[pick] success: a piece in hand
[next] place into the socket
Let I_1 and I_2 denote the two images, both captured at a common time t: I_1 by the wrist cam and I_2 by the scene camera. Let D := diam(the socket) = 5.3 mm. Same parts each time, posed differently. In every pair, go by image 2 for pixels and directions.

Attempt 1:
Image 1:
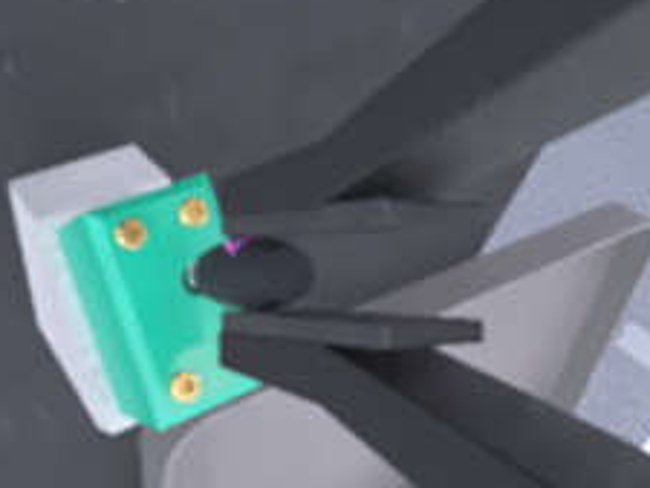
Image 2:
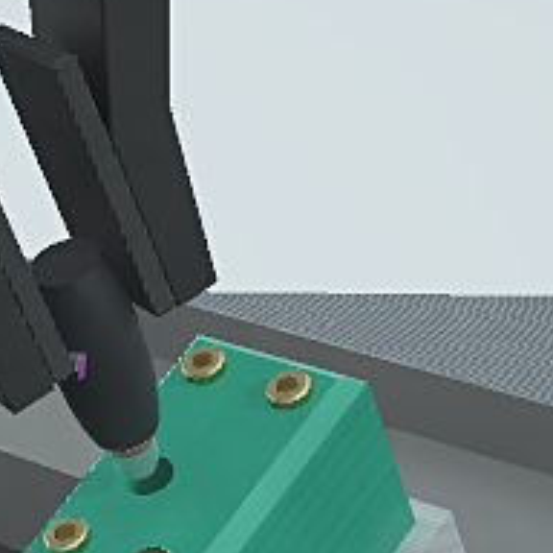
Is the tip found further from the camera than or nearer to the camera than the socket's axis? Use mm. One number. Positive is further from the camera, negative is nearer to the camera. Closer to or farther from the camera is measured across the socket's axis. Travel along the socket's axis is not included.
-1
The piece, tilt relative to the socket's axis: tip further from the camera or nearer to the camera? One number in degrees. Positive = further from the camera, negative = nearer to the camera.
-3

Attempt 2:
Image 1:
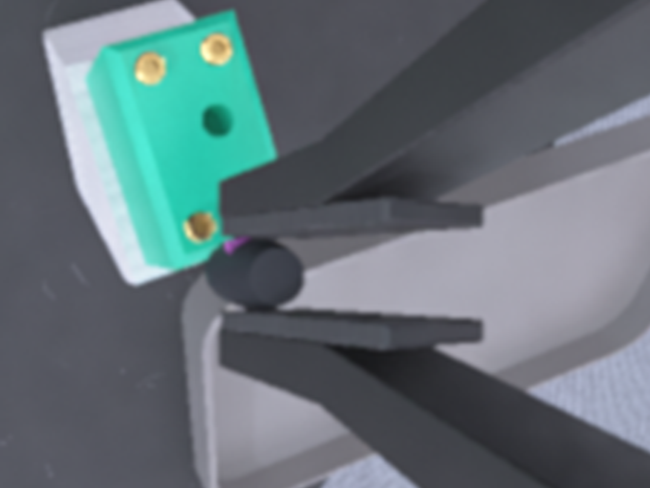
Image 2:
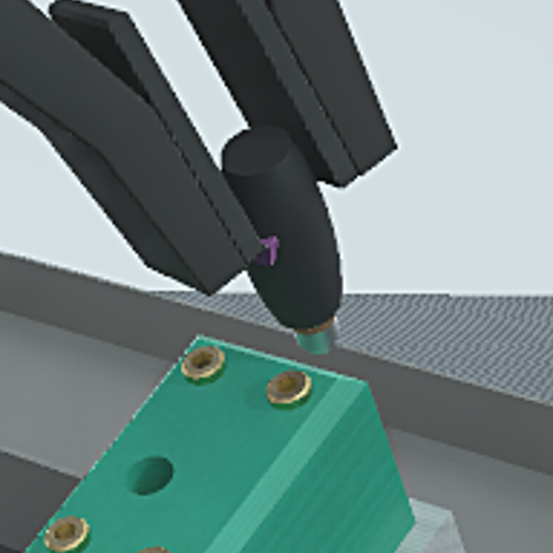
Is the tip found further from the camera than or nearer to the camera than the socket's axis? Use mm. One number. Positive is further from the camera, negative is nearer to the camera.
8
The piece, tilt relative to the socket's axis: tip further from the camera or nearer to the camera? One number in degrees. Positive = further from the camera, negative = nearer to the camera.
2

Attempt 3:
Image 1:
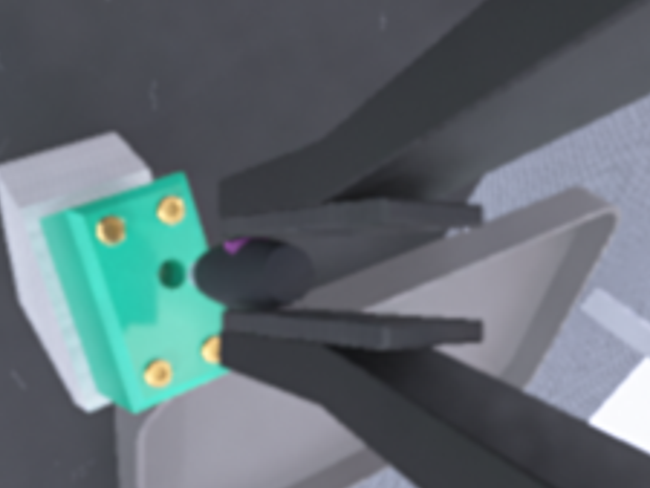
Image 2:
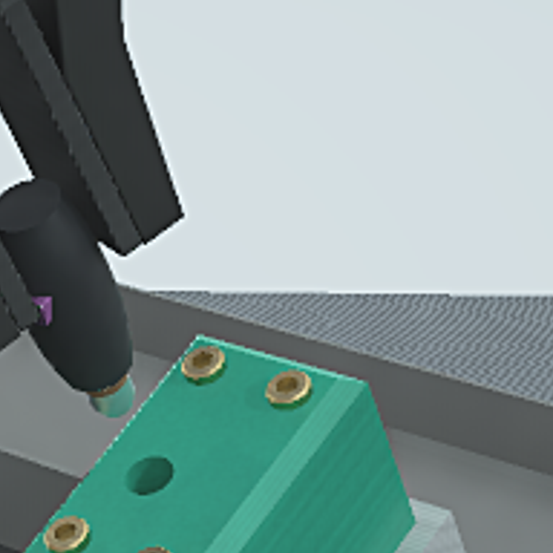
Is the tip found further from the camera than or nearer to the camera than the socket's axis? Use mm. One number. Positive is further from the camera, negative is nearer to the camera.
0
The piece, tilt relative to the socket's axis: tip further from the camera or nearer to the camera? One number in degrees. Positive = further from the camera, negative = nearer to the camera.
0

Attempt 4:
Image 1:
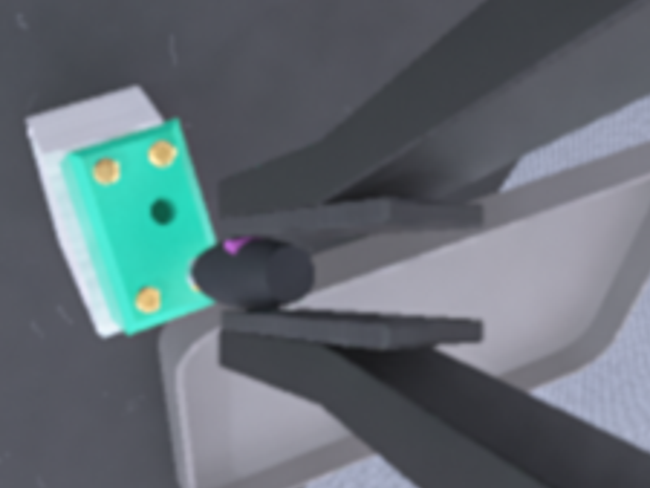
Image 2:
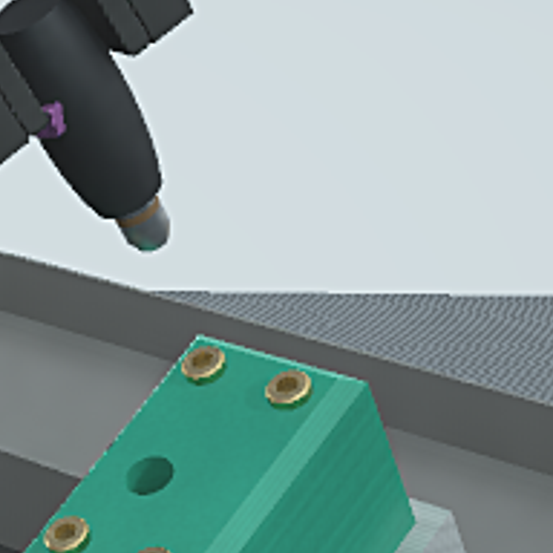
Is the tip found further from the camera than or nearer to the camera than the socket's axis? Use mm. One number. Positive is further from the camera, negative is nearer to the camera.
3
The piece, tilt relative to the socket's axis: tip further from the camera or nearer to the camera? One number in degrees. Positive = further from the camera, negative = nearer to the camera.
-9

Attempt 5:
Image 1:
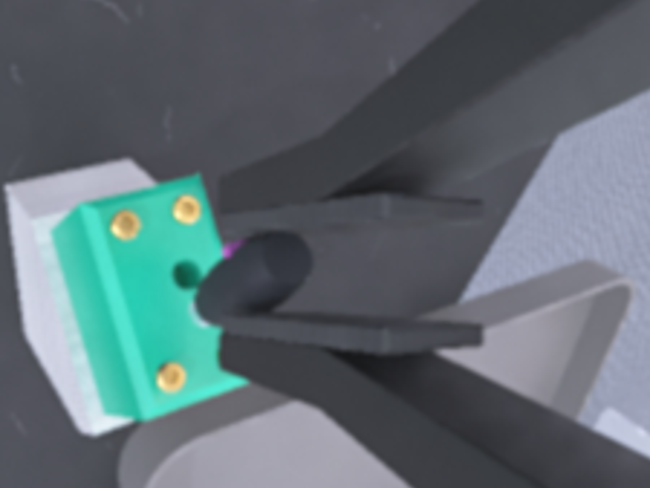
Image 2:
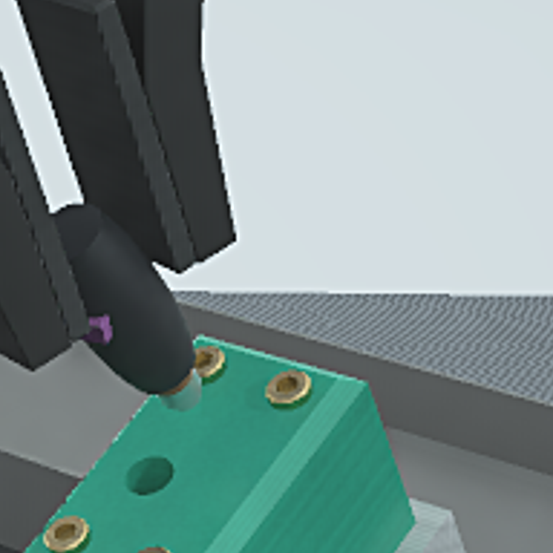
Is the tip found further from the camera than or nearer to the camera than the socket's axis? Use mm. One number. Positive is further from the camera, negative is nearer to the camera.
2
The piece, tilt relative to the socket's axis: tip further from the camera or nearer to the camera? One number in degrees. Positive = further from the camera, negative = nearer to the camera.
4

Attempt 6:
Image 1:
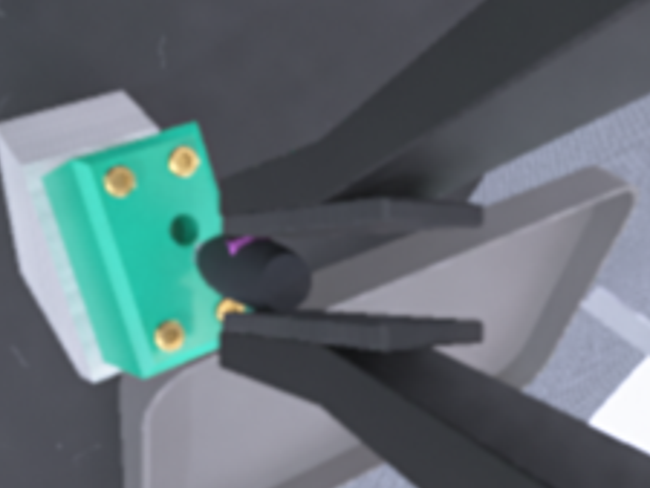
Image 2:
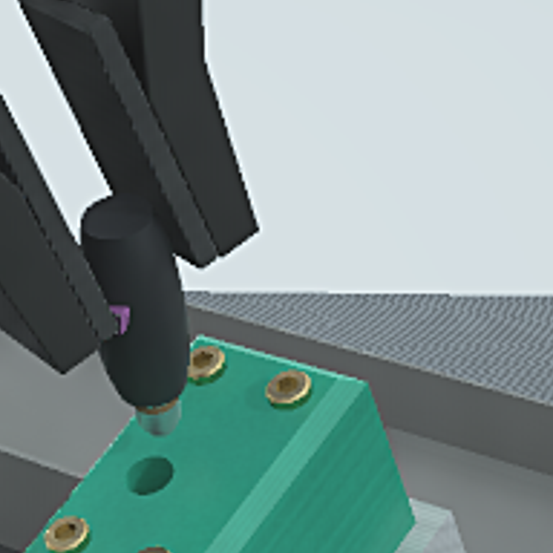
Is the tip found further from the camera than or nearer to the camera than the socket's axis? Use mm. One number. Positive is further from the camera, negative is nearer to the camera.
3
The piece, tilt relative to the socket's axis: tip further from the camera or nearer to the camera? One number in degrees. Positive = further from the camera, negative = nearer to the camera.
0
